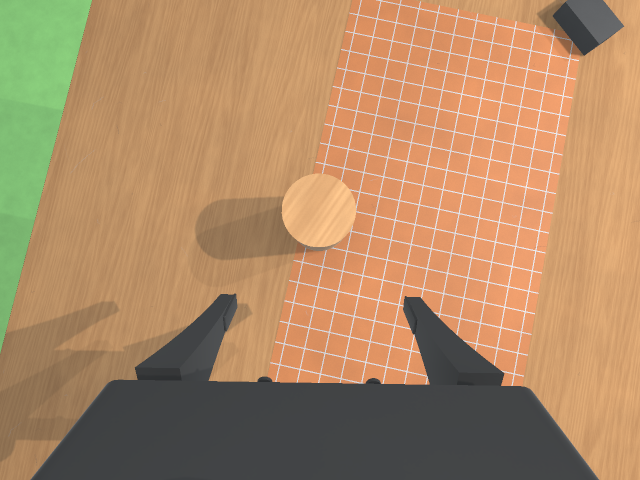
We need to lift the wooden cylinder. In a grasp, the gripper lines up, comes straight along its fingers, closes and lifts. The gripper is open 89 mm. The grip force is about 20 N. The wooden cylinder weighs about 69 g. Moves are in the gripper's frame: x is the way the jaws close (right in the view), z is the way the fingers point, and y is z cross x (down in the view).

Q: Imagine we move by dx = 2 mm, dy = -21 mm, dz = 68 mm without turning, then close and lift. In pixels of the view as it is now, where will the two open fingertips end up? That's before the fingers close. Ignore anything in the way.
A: (261, 223) and (387, 225)

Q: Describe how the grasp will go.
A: It's held firmly, and lifts cleanly.

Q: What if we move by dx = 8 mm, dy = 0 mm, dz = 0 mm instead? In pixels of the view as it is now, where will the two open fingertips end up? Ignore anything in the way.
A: (252, 300) and (418, 303)

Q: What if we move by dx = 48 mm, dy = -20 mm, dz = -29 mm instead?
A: (328, 297) and (535, 300)

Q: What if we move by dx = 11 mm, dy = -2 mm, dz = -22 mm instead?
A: (248, 321) and (437, 324)

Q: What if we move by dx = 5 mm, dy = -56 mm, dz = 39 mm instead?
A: (254, 182) and (407, 184)

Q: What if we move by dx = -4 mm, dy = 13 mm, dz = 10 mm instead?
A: (236, 310) and (390, 312)

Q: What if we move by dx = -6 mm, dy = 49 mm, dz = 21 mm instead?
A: (242, 349) and (379, 351)

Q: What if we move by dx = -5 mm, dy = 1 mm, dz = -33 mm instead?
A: (207, 342) and (408, 346)

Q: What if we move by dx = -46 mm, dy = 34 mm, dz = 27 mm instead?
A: (180, 322) and (318, 325)
